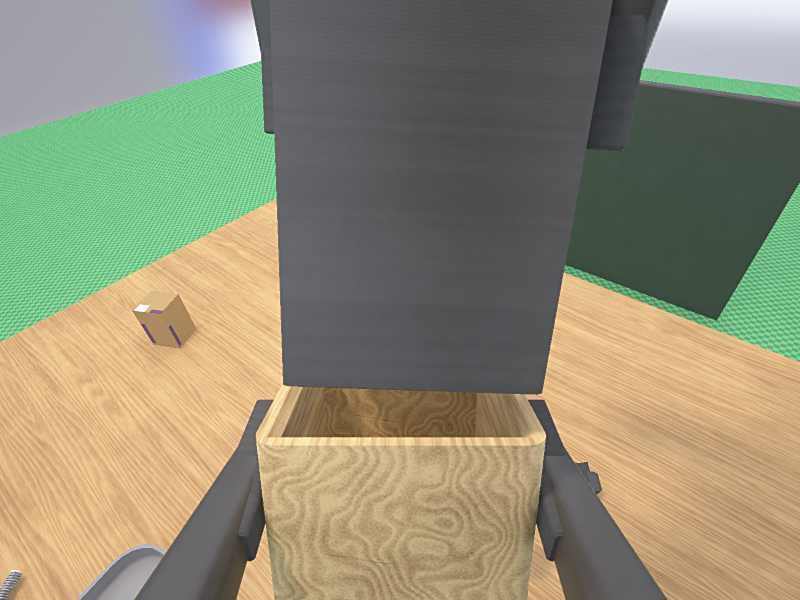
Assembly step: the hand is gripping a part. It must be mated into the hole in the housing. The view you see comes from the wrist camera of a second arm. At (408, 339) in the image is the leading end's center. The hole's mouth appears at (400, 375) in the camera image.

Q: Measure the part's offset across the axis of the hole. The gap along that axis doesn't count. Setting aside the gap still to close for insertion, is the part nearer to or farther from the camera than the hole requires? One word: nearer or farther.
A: nearer
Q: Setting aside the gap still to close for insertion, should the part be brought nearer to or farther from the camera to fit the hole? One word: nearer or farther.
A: farther
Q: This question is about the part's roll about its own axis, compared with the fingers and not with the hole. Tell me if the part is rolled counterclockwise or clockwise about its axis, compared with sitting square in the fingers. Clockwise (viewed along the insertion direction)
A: Counterclockwise
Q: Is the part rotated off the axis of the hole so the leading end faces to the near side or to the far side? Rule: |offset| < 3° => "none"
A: none
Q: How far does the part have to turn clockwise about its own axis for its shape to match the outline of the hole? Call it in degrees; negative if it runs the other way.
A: 2
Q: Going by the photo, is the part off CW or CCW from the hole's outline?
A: It's off 2° CCW.
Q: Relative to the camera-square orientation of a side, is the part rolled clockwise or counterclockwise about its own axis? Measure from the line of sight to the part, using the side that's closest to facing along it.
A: Counterclockwise
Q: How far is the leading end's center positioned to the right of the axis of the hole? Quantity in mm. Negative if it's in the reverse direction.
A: 1.9
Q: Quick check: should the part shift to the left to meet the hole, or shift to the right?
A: It should shift to the left.
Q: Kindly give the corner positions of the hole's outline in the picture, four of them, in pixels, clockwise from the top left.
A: (321, 338), (480, 338), (522, 432), (278, 432)
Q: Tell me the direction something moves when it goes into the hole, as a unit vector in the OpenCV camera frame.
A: [0.00, 0.95, 0.30]
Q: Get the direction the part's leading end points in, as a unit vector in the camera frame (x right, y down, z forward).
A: [-0.05, 0.95, 0.32]
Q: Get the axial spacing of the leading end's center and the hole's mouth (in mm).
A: 11.8 mm
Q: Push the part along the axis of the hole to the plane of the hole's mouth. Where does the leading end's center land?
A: (408, 382)
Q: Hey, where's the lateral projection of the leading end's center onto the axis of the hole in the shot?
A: (400, 334)
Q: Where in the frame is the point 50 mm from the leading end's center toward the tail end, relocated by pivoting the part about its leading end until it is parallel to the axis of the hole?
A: (409, 126)
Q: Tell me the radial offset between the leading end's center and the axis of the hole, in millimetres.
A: 4.2 mm
